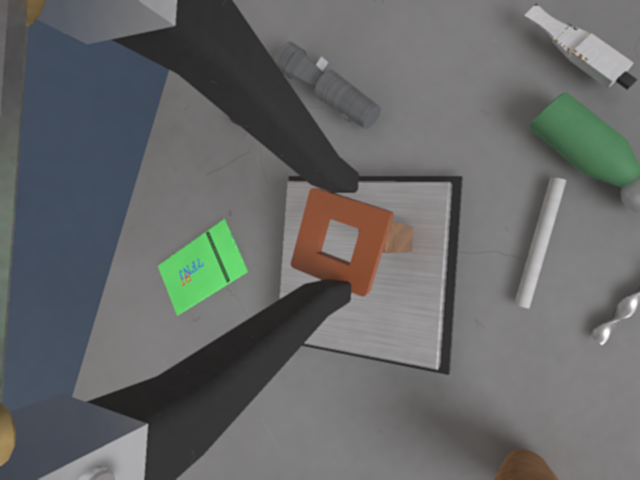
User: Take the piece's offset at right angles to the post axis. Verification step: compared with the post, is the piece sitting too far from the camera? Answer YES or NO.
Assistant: YES

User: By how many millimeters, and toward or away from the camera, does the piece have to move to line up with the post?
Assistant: 7.6 mm toward the camera.

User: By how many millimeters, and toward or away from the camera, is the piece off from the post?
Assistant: 7.6 mm away from the camera.

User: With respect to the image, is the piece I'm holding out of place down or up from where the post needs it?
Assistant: down

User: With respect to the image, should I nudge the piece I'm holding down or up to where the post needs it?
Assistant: up

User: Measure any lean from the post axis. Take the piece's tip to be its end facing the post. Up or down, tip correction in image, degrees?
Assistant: Down 6.6°

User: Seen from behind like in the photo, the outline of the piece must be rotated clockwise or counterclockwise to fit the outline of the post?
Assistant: counterclockwise

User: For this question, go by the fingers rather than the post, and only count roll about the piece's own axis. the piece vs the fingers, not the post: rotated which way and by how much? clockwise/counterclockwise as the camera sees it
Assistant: clockwise, 15.2°
